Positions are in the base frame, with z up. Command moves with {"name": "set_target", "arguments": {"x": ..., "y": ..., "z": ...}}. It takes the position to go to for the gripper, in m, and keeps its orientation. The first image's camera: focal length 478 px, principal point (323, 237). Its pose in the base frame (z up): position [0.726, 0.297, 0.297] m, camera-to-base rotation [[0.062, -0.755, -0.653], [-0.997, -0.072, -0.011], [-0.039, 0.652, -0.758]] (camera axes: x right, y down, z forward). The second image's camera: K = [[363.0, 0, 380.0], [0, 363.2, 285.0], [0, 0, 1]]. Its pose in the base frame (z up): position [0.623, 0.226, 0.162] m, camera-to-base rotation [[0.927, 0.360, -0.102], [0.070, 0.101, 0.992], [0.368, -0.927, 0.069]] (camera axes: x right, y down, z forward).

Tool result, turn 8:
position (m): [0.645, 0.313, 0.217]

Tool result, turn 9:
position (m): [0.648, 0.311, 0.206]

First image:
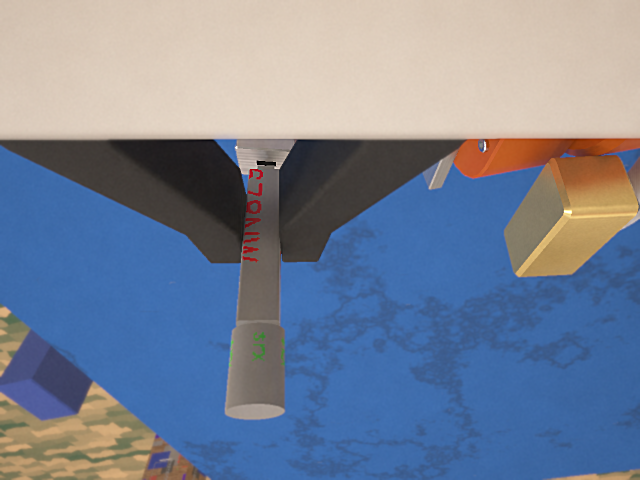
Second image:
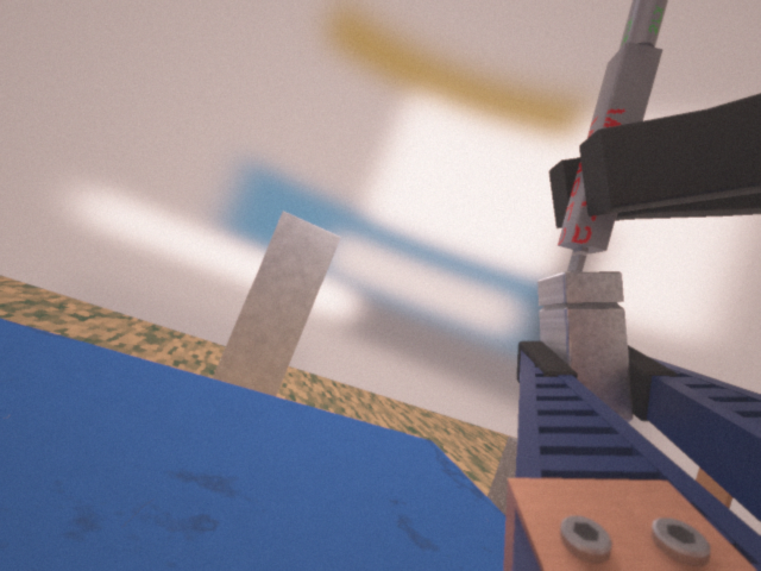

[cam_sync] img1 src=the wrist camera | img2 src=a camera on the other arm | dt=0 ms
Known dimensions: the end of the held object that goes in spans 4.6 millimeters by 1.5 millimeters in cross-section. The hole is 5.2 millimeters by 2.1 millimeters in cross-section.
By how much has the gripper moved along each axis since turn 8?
[0.003, -0.002, -0.011]

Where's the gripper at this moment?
[0.648, 0.311, 0.206]
